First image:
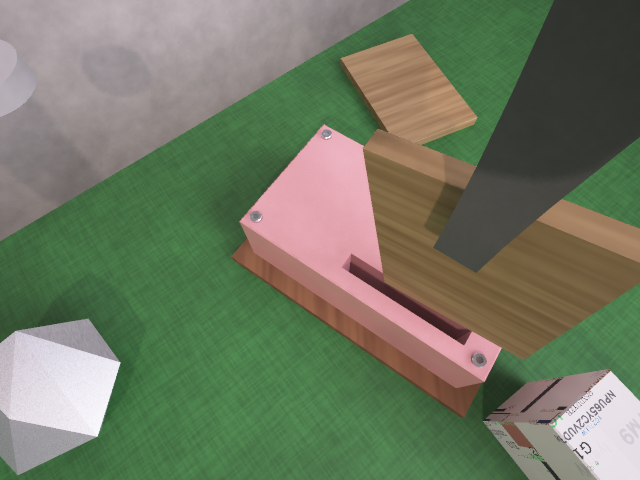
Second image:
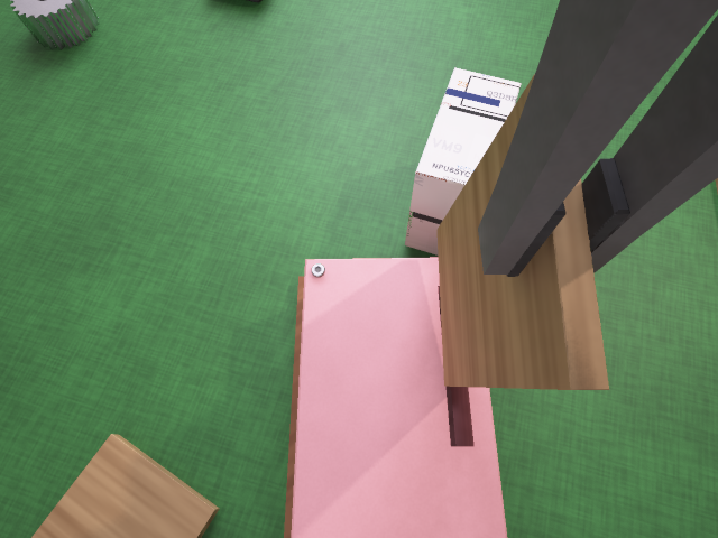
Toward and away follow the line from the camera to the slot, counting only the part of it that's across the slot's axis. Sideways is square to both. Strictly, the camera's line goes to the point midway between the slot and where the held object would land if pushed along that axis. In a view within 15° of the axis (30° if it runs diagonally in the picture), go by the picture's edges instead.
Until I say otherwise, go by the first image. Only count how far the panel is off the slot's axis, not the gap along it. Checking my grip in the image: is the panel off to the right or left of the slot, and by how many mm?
Right, 15.5 mm
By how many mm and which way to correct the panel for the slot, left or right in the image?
15.5 mm left
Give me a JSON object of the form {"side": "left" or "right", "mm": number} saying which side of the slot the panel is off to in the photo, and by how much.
{"side": "right", "mm": 15.5}
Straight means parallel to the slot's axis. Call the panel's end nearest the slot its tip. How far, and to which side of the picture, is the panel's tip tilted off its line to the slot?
10.2° to the right
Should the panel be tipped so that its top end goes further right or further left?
right
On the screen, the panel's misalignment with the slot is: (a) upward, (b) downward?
(b) downward
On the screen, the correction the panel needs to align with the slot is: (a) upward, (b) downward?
(a) upward
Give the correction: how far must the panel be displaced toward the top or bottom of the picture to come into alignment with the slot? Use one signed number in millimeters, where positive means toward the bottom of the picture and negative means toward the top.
-8.3 mm
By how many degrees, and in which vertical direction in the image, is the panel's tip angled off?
2.4° down
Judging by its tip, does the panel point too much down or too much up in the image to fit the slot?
down
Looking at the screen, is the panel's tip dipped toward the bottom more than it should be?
Yes
